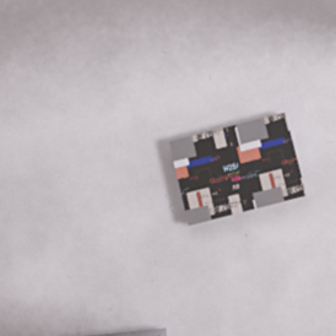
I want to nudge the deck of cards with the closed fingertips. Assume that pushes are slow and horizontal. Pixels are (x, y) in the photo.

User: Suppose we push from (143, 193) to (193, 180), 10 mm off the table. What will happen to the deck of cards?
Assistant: It slides along with almost no turn.

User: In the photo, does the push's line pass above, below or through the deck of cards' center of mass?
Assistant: Through it

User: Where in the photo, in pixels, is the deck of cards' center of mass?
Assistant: (238, 168)

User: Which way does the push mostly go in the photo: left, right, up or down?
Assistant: right
